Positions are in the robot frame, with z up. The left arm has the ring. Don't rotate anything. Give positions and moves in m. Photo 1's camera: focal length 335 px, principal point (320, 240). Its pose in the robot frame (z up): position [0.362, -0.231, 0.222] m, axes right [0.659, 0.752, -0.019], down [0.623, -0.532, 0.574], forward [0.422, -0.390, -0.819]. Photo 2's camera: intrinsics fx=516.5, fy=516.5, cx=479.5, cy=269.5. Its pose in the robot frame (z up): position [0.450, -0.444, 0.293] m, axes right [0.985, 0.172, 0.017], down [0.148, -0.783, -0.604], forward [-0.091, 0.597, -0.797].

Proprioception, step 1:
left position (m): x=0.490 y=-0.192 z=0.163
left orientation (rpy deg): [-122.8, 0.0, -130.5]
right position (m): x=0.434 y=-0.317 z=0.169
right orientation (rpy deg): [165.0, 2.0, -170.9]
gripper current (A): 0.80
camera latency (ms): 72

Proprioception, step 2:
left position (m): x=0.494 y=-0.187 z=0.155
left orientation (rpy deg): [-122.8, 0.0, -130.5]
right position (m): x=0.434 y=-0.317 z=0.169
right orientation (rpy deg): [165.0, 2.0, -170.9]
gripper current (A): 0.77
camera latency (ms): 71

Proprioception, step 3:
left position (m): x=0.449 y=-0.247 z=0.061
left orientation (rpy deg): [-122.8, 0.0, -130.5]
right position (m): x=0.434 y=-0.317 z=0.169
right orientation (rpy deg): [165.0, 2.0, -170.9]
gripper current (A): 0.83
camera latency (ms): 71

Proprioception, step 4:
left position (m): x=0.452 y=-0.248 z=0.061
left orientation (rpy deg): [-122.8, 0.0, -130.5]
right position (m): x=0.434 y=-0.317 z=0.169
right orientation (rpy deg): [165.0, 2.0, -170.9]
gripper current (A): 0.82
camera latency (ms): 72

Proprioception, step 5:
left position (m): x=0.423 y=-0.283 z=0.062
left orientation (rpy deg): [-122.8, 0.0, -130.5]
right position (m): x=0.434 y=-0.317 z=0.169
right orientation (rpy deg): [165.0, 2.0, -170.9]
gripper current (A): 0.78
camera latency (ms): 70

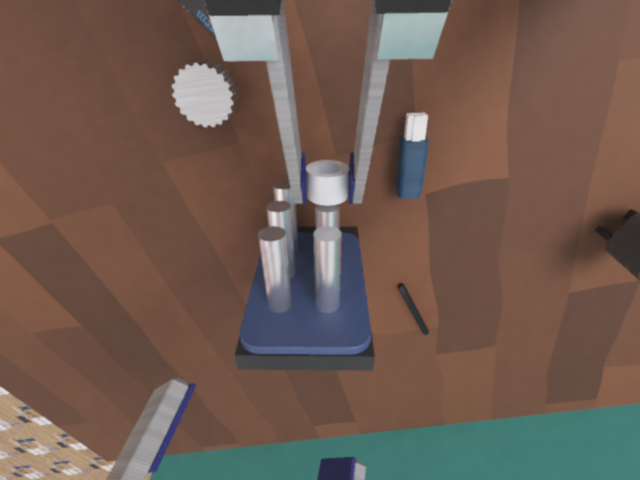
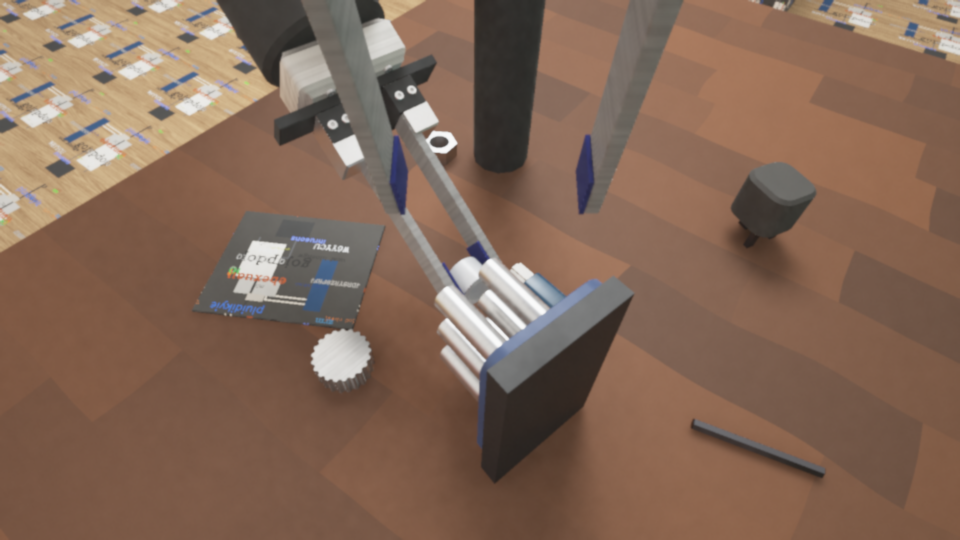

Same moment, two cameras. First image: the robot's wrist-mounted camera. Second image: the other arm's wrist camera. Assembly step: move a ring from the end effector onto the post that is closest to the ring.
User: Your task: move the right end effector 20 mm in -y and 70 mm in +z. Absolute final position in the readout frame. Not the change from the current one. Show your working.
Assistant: Now at x=0.434 y=-0.317 z=0.169
Move by x=0.000 y=-0.020 z=0.070
x: 0.434 + 0.000 = 0.434
y: -0.317 - 0.020 = -0.337
z: 0.169 + 0.070 = 0.239
Answer: x=0.434 y=-0.337 z=0.239
